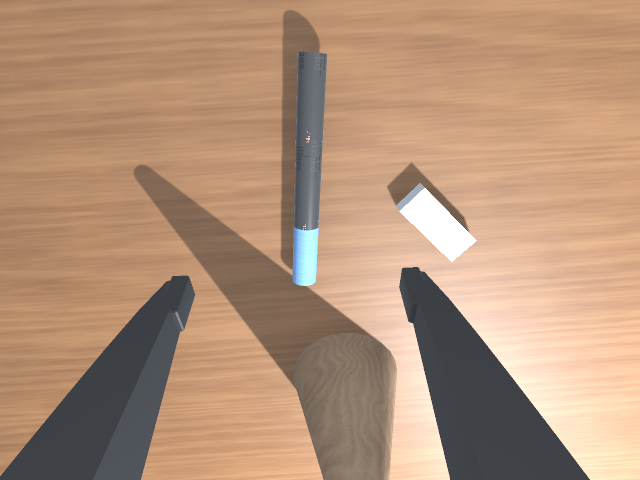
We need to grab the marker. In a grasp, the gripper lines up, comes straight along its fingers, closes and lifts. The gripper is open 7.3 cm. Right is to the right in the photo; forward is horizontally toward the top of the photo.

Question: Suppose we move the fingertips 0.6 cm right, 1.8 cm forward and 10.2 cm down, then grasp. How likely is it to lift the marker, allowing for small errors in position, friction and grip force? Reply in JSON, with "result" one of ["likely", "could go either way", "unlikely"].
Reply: {"result": "unlikely"}

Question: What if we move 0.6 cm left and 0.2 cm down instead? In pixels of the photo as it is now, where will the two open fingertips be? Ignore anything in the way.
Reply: [177, 282] and [381, 274]

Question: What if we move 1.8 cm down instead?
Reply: [206, 261] and [390, 254]

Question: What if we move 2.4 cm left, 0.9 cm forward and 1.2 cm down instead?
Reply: [134, 248] and [331, 241]

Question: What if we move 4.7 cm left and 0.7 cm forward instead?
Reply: [52, 269] and [265, 262]

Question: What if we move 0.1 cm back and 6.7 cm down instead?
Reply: [230, 220] and [371, 215]

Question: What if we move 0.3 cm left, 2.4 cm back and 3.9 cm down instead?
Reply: [216, 286] and [370, 280]

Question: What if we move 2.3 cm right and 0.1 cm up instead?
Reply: [258, 286] and [466, 278]

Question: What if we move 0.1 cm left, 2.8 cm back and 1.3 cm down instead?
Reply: [209, 327] and [385, 321]
